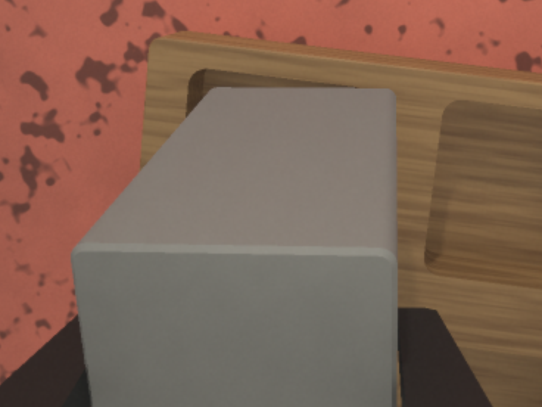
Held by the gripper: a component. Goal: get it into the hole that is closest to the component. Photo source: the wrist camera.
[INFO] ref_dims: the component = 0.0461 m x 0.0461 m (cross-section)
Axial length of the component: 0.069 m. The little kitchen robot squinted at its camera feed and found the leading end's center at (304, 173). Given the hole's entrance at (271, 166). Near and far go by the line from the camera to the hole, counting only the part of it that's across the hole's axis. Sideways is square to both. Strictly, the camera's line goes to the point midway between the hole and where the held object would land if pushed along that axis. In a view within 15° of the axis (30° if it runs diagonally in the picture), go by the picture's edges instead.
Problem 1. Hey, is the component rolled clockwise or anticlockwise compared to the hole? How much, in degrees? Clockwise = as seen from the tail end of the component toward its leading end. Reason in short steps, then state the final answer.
Across its leading end, its midline runs from (216, 172) to (392, 174)
Matched to the hole, that would run from (216, 163) to (392, 184)
So it's rolled about 7° anticlockwise
Final answer: Anticlockwise, 7°
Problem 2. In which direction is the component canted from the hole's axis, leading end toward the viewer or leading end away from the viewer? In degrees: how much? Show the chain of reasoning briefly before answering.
Leading end at (304, 173)
50 mm back along its center line: (265, 303)
If it were straight, that would be at (262, 266)
The difference has a component of 32.9 px away from the viewer
At about 5.42 px/mm, that's 32.9 / 5.42 = 6.1 mm
Its tail end leans asin(6.1 / 50) = 7° that way, so its leading end points toward the viewer
Final answer: Toward, 7°
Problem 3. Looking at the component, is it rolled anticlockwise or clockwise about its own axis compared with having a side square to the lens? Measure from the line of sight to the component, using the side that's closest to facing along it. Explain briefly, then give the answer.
Across its leading end, its midline runs from (216, 172) to (392, 174)
Square to the camera, that would run from (219, 148) to (388, 198)
So it's rolled about 17° anticlockwise
Final answer: Anticlockwise
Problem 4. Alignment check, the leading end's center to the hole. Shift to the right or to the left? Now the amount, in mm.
Left, 8.7 mm
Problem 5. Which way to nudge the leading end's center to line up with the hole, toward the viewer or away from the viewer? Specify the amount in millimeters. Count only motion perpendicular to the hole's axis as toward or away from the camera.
Away, 10.0 mm
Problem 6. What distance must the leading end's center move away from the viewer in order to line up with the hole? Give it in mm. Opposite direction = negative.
10.0
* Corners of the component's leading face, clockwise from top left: (211, 89), (392, 90), (392, 253), (222, 250)
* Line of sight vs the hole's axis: 21°
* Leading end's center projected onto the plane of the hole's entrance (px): (314, 151)
